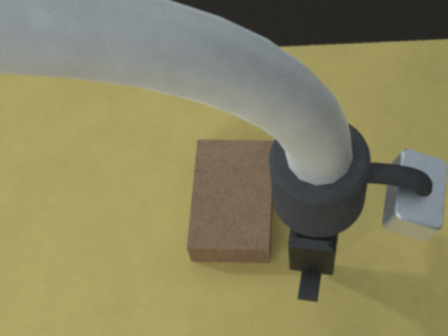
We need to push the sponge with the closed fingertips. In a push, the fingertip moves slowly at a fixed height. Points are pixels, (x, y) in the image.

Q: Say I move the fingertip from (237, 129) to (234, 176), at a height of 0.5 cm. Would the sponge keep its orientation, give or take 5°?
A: Yes.
